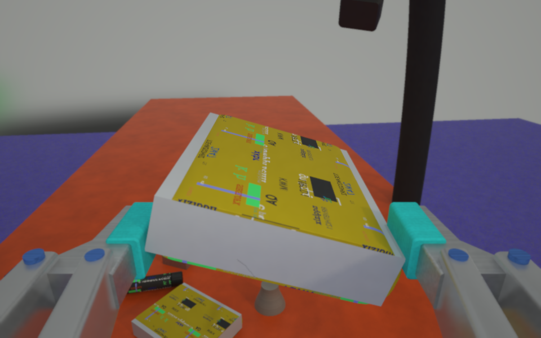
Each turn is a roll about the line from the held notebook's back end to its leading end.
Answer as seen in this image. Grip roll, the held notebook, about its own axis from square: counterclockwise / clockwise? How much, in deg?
16° clockwise
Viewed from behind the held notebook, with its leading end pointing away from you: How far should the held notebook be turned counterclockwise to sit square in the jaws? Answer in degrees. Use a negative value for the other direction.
+16
